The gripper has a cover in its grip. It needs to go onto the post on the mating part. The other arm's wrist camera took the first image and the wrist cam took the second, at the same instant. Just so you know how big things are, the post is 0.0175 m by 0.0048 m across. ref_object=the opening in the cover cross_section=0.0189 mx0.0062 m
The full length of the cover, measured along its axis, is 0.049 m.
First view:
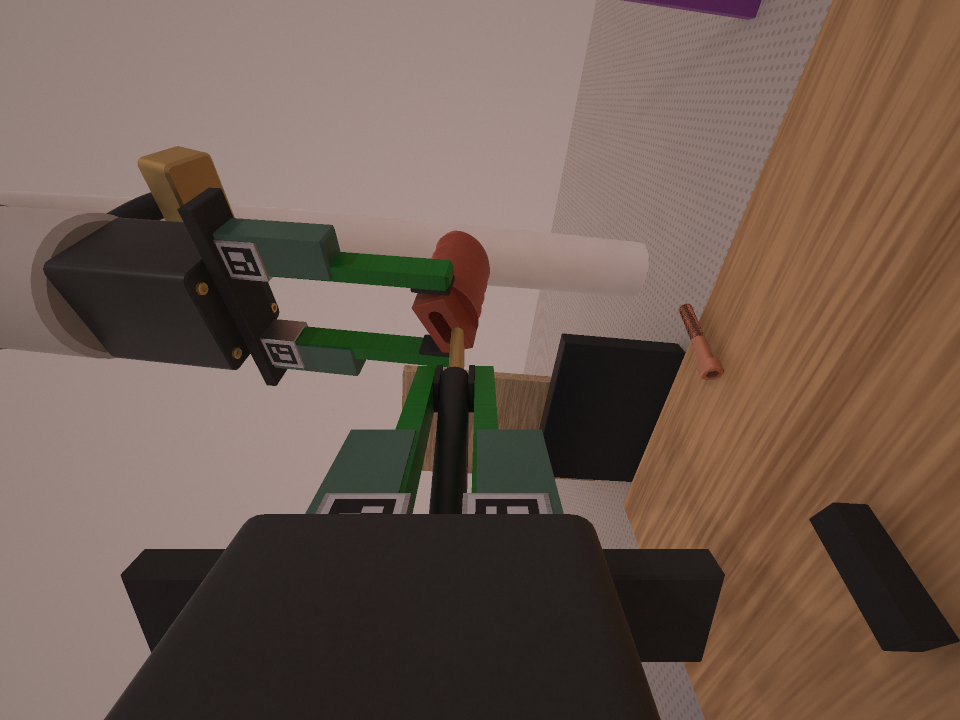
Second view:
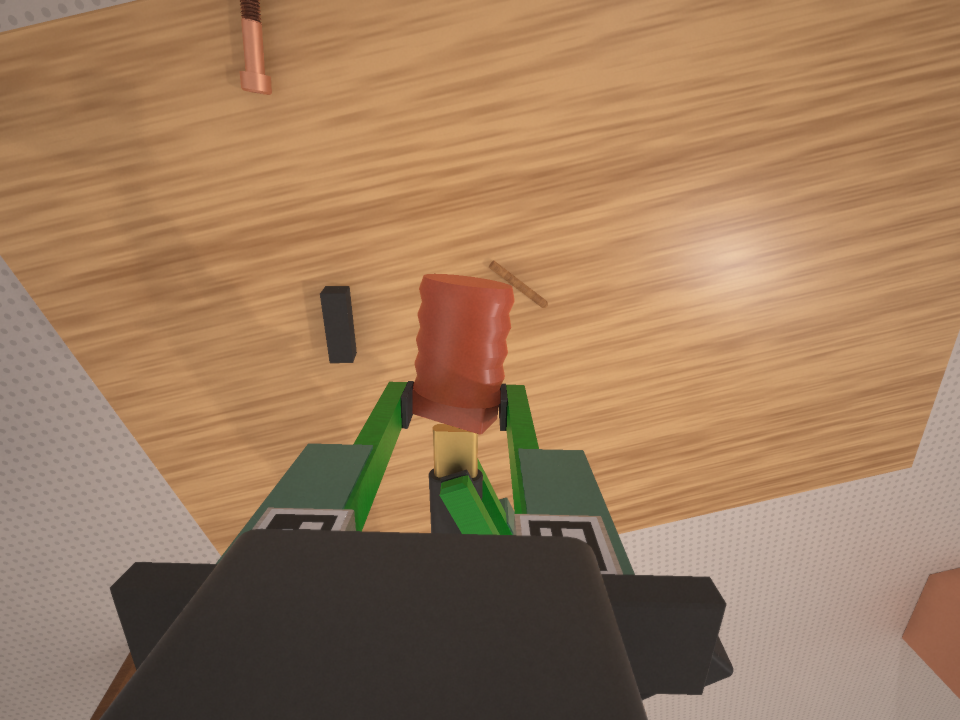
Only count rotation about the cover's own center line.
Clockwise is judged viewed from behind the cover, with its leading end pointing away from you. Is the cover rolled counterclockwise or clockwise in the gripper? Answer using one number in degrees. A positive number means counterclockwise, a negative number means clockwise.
-23

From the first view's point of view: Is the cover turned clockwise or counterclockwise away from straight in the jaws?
counterclockwise

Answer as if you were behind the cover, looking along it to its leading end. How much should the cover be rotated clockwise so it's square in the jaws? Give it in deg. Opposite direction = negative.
-23
